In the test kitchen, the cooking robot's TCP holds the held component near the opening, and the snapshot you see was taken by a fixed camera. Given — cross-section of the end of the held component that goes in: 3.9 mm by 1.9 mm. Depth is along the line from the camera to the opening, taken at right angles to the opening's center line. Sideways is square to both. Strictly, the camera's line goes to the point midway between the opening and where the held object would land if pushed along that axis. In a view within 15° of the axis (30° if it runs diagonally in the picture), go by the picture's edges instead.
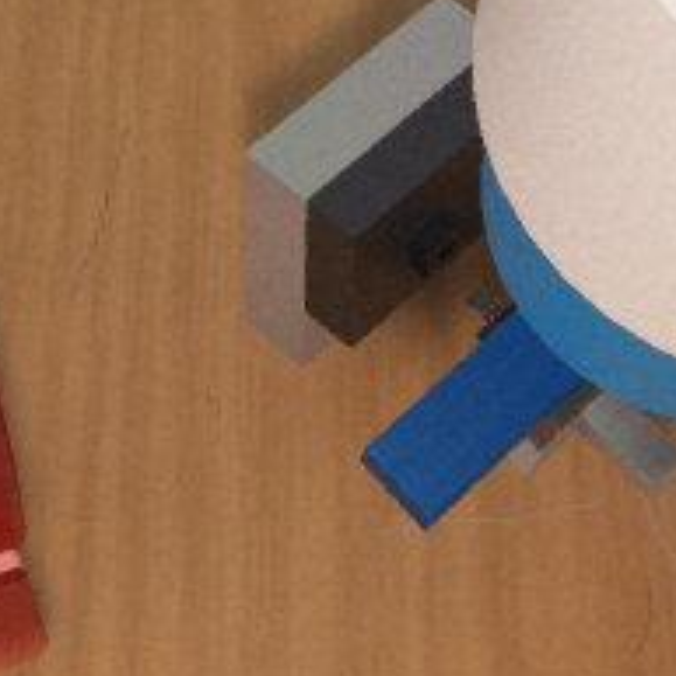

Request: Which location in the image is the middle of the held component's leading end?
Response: [476, 297]
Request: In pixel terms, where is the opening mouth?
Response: [446, 250]
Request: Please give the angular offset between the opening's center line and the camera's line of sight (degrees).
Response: 67.8°
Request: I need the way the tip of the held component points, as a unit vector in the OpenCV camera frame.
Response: [-0.58, -0.40, 0.71]
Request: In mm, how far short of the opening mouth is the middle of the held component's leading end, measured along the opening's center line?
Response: 7.6 mm
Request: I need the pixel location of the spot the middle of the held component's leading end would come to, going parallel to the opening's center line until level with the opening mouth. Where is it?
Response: [440, 269]
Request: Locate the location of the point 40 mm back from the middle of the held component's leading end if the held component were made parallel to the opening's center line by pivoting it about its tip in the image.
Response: [673, 451]
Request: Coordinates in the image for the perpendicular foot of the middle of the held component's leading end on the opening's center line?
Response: [482, 278]
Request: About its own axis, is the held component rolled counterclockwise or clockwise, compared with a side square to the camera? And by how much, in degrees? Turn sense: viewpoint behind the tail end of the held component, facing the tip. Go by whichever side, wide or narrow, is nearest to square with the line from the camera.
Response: Unclear from this view: somewhere between 80.0° clockwise and 15.0° clockwise. A closer look or another angle would help.
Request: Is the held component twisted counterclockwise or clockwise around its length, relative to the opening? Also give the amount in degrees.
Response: Hard to tell from this view: probably between 43.0° clockwise and 23.0° counterclockwise. A closer look or another angle would help.
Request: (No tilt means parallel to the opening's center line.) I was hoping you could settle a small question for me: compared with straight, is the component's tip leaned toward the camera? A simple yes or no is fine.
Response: No
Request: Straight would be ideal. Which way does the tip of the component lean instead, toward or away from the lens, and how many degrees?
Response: Away from the lens, 13.4°
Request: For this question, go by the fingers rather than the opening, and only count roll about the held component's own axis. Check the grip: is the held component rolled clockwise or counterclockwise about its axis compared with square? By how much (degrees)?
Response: Can't tell exactly from this view: somewhere between 48.0° clockwise and 17.0° counterclockwise. A closer look or another angle would help.
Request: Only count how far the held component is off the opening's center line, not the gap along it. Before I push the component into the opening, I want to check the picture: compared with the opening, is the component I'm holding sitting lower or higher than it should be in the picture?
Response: lower
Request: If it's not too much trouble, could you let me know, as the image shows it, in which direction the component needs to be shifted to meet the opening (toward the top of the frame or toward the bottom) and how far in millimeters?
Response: Toward the top of the frame, 2.8 mm
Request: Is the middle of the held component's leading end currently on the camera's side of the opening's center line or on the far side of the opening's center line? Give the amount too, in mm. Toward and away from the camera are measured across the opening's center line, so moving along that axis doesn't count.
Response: Far side, 2.5 mm
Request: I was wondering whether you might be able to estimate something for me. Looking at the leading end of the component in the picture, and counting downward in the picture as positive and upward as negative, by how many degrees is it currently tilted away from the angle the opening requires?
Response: -4.1°
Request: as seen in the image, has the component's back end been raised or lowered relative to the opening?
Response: it's been lowered.
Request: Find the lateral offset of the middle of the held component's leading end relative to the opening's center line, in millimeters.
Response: 3.8 mm
